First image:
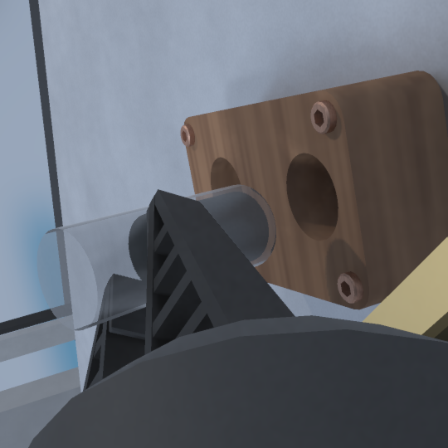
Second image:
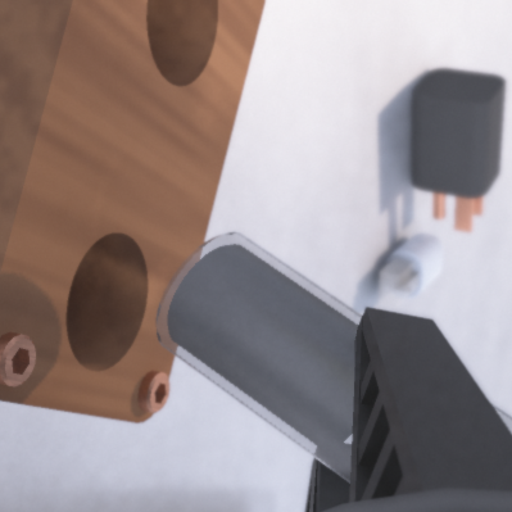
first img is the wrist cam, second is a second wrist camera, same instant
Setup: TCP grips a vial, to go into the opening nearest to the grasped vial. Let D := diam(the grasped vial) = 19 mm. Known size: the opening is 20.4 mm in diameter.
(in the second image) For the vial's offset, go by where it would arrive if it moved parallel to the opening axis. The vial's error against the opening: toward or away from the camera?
Toward

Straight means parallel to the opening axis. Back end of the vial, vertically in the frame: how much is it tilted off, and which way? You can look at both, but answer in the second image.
21°, down

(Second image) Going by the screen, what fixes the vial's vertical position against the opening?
Bring it lower

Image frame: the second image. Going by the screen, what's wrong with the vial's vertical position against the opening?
It's high

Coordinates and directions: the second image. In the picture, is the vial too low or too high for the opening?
It's too high in the picture.
